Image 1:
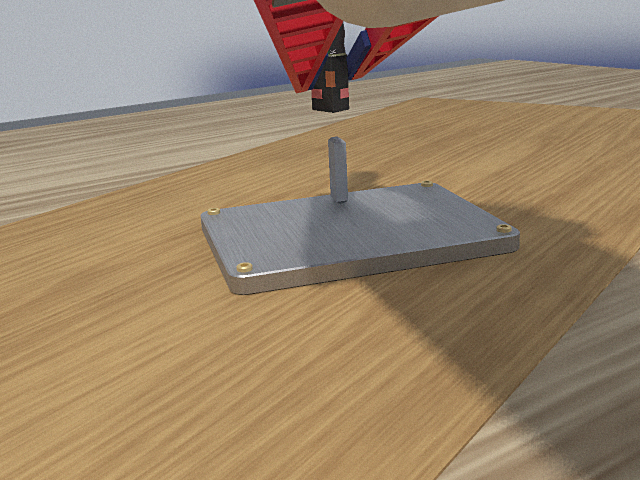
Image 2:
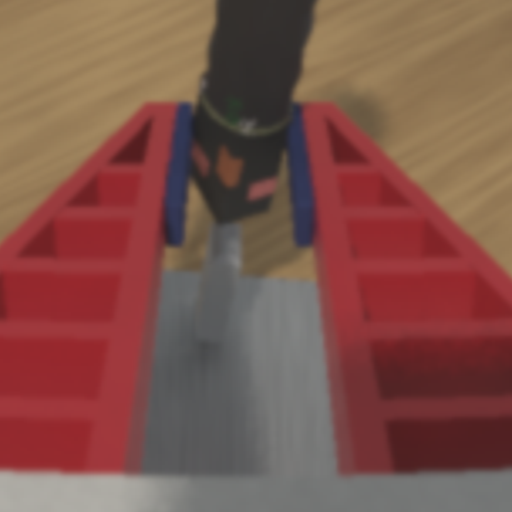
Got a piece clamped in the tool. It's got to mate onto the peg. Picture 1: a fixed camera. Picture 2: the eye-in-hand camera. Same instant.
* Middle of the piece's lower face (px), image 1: (330, 109)
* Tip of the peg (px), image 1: (336, 138)
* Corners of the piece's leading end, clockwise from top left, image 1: (311, 110), (328, 106), (350, 109), (333, 113)
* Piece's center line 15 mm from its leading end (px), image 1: (328, 71)
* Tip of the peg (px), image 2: (227, 239)
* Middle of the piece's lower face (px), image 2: (227, 189)
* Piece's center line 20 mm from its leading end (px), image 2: (245, 102)
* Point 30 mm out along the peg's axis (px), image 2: (255, 115)
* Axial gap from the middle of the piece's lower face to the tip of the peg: 11.3 mm
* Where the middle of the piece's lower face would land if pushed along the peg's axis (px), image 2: (217, 232)
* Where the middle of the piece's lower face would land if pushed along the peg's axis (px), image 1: (332, 138)
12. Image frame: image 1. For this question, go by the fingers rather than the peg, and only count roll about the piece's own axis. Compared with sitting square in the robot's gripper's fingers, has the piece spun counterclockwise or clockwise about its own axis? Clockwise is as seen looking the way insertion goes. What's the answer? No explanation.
Counterclockwise
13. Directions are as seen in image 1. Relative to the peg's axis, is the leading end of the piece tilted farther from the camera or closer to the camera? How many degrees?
0.0°
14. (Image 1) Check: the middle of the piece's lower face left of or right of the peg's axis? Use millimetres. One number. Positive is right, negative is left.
-1.9
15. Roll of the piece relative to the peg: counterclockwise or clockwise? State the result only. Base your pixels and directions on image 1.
Counterclockwise
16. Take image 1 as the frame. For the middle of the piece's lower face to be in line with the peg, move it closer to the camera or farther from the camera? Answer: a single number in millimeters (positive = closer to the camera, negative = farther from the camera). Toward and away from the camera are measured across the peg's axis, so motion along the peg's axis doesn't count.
0.6
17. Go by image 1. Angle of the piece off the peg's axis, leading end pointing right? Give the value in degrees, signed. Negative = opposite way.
0.0
